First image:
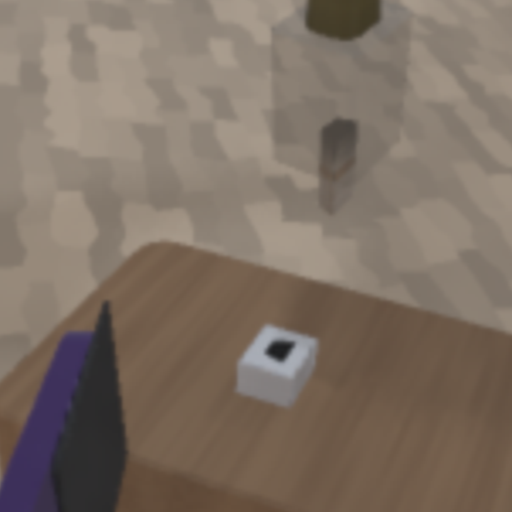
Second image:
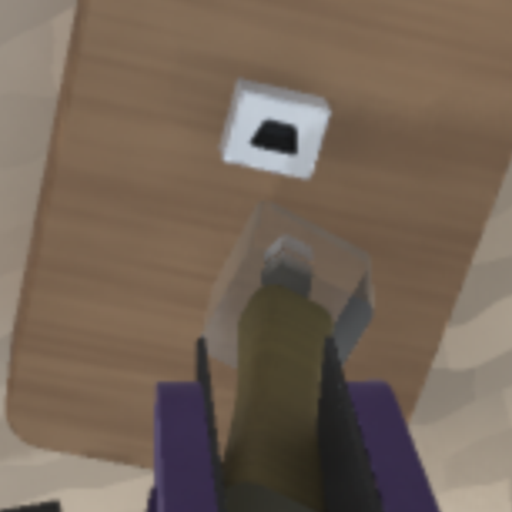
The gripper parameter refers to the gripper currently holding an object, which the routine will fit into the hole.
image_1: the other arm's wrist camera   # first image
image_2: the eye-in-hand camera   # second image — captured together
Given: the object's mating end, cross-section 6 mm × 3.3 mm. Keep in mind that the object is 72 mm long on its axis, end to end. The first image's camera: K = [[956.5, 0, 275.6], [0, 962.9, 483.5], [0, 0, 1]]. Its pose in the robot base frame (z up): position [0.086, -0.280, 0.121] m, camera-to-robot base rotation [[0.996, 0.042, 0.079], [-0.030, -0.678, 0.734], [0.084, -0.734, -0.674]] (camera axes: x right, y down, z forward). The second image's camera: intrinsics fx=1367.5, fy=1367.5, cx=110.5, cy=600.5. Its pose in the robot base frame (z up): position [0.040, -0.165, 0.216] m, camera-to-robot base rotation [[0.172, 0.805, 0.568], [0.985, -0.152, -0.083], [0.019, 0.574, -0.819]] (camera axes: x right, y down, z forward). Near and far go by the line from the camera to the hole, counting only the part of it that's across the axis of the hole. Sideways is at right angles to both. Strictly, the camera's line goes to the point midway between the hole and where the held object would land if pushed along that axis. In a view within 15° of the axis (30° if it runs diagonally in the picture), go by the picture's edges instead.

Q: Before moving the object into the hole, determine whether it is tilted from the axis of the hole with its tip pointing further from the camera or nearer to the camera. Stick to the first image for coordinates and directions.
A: Further
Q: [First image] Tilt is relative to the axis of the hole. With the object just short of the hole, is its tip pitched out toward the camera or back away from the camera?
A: Back away from the camera
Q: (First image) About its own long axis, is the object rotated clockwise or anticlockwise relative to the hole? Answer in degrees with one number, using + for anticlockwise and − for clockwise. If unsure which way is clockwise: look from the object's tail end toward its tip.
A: -12
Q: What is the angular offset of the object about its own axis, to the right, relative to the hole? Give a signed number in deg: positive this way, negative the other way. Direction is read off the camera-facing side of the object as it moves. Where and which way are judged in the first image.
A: -12
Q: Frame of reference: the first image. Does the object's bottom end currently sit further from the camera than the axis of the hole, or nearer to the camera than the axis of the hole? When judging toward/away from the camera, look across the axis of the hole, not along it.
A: Nearer
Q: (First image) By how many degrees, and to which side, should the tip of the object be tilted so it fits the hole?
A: 4° to the left
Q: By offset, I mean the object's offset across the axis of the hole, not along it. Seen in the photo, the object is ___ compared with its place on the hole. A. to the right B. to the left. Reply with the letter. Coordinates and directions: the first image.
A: A
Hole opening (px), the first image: (279, 349)
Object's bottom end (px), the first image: (333, 202)
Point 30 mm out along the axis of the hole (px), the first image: (297, 175)
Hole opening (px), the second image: (276, 136)
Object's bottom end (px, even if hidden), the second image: (292, 252)
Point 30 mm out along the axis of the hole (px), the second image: (307, 213)
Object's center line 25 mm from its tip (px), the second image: (285, 324)
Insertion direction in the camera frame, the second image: [-0.02, -0.57, 0.82]
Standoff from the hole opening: 27.2 mm
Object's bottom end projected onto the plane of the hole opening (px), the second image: (267, 179)
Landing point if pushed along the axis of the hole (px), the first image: (312, 358)
